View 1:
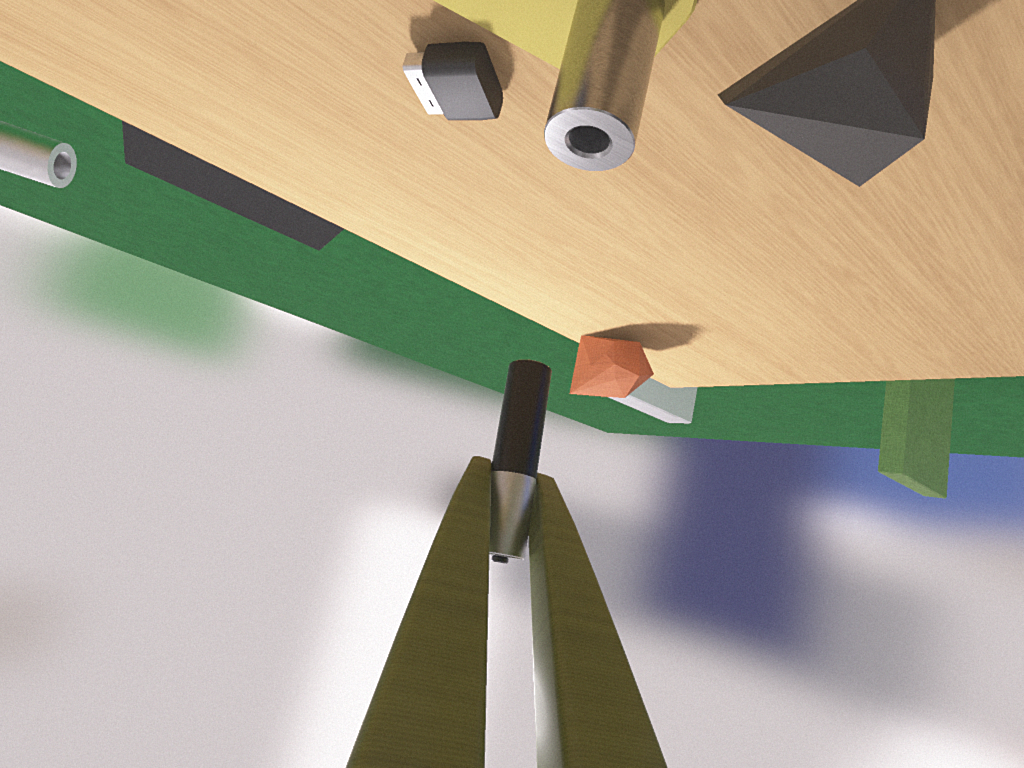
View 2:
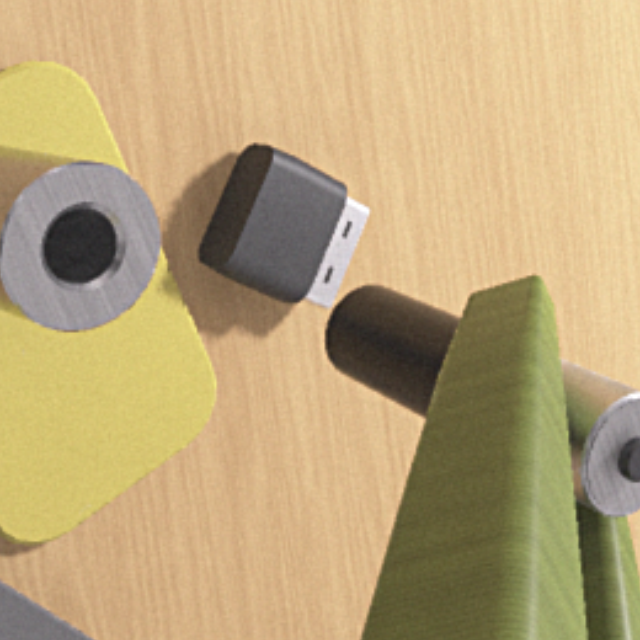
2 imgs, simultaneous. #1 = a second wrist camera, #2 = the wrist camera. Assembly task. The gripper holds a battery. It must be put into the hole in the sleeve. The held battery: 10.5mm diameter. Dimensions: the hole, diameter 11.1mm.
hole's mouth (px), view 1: (588, 142)
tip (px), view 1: (530, 367)
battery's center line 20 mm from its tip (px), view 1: (517, 447)
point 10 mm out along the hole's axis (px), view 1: (580, 175)
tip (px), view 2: (365, 330)
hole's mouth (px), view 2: (84, 247)
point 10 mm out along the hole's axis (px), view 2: (119, 256)
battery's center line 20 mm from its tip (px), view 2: (468, 379)
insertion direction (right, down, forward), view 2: [-0.72, -0.07, 0.69]
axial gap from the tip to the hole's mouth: 63.7 mm
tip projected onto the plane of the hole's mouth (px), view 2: (88, 253)
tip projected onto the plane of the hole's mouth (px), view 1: (584, 140)
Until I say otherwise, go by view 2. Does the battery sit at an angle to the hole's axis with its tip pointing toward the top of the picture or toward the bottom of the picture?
up
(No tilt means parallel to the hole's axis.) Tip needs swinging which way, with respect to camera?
Toward the camera.
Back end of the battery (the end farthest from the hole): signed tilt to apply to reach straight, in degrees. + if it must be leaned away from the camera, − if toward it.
7.0°
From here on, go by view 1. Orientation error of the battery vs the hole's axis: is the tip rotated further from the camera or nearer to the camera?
further
